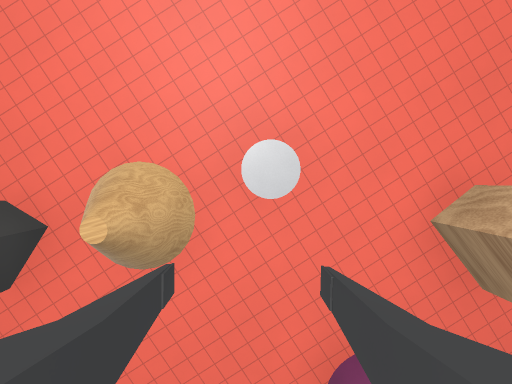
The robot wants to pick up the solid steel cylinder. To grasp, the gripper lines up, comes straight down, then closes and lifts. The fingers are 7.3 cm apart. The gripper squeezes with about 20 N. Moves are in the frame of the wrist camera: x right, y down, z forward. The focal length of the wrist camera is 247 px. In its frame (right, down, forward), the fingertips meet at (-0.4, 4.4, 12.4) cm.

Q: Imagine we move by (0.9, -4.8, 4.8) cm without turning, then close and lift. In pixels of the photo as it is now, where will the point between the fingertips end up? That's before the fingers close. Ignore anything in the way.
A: (263, 185)

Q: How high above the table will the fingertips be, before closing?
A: 2.2 cm

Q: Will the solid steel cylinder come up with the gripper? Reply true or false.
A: true
